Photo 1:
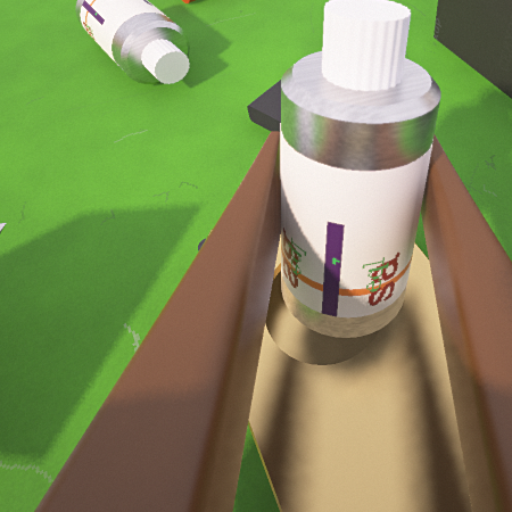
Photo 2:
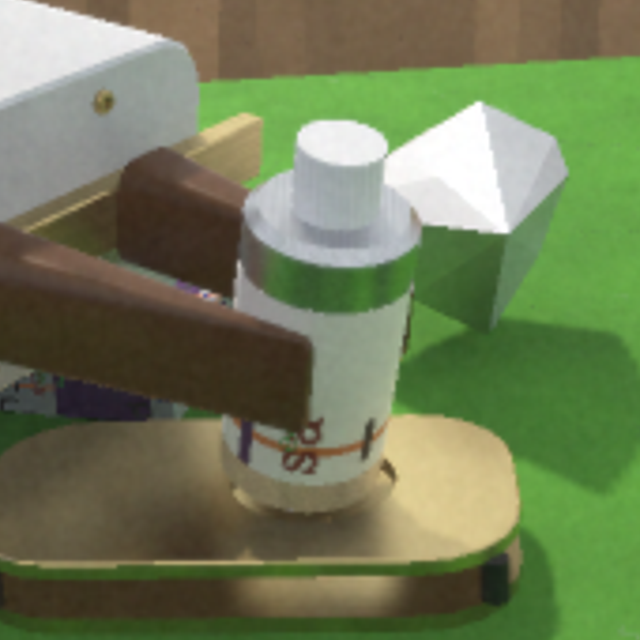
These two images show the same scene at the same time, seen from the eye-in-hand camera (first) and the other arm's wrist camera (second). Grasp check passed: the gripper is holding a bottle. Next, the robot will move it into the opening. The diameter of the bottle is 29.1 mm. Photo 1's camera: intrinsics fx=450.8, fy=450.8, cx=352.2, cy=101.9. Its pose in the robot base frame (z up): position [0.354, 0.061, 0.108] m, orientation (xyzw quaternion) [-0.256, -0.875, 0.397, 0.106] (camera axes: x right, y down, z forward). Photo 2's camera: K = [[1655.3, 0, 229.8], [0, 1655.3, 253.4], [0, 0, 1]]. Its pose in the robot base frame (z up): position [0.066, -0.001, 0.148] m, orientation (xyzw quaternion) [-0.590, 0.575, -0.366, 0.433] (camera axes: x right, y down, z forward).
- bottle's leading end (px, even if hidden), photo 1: [343, 286]
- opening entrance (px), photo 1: [325, 297]
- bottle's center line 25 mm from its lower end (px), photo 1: [350, 203]
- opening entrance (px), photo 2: [313, 479]
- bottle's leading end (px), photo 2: [298, 465]
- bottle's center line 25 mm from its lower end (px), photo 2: [313, 354]
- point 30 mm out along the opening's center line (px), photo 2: [305, 330]
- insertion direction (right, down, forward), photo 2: [0.07, 0.93, 0.36]
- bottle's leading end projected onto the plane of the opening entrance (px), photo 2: [300, 490]
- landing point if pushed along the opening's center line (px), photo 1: [343, 296]
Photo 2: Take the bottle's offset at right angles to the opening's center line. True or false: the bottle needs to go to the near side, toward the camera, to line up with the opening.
False
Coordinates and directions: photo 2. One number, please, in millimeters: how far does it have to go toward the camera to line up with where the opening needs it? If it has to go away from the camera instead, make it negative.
-3.7 mm
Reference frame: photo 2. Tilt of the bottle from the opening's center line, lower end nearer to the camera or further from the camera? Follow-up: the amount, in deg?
13° further
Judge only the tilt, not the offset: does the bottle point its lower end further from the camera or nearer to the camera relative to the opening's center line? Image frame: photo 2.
further
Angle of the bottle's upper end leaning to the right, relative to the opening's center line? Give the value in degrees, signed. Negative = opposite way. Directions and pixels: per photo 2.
9
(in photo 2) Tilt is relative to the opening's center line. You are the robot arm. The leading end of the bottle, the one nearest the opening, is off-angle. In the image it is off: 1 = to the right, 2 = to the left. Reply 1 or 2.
2
